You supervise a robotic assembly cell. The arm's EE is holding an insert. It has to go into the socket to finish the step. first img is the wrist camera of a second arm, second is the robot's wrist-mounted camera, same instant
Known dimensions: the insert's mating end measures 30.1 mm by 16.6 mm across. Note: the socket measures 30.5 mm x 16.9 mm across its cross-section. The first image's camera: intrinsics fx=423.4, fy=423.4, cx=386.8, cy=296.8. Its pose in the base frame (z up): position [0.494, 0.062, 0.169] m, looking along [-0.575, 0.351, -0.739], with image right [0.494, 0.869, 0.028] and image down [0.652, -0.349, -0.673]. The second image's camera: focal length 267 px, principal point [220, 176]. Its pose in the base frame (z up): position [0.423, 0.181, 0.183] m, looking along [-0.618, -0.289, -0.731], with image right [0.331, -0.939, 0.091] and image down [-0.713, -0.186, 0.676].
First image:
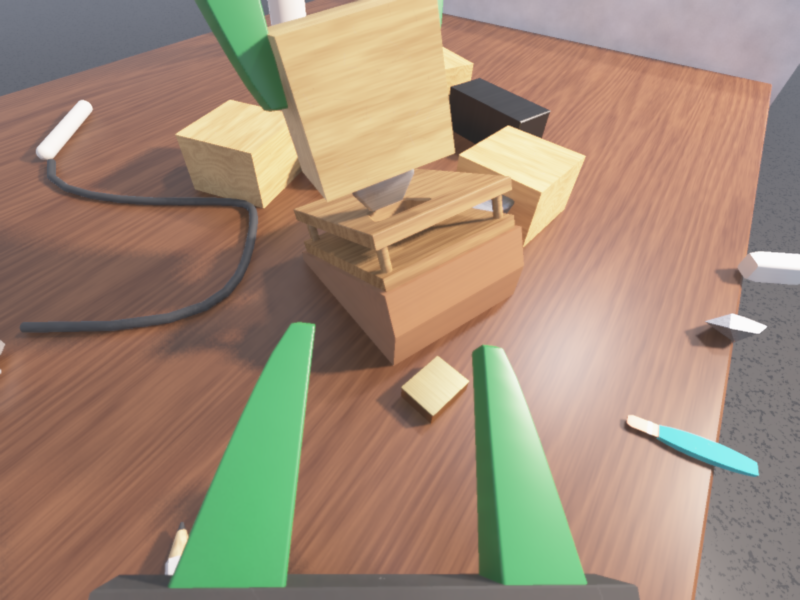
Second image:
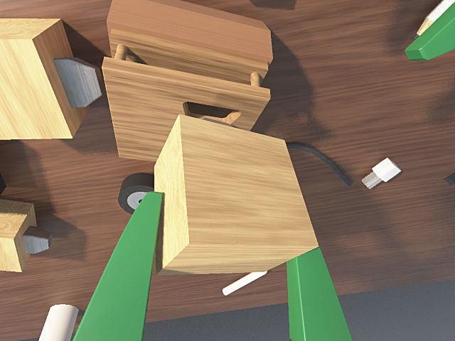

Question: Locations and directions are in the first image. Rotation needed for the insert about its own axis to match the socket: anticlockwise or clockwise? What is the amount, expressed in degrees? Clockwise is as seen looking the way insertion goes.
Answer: 13° anticlockwise
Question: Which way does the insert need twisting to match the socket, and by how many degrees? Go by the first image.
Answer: Counterclockwise, 13°
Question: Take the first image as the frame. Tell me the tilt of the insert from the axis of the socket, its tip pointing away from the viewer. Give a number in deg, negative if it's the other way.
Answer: 11
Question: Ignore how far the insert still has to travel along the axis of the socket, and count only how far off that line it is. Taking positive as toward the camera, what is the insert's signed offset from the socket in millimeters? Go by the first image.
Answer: -2 mm
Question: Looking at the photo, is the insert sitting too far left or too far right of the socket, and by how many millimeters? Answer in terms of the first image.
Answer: Too far left, 5 mm
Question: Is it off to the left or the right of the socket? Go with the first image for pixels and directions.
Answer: left
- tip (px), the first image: [383, 202]
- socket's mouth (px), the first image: [395, 207]
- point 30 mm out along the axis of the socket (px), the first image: [381, 141]
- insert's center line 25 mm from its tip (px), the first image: [371, 151]
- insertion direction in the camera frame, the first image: [0.21, 0.86, 0.46]
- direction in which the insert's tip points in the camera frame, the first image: [0.20, 0.76, 0.62]
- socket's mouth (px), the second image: [210, 116]
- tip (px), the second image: [213, 126]
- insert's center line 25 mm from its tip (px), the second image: [219, 161]
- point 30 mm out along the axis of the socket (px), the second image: [208, 164]
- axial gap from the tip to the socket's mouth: 3 mm
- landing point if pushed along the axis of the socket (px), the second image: [214, 121]
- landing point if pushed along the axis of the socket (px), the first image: [385, 208]
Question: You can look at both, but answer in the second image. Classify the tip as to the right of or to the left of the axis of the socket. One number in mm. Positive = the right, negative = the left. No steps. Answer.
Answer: 2
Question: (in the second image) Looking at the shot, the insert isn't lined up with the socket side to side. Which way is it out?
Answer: Right
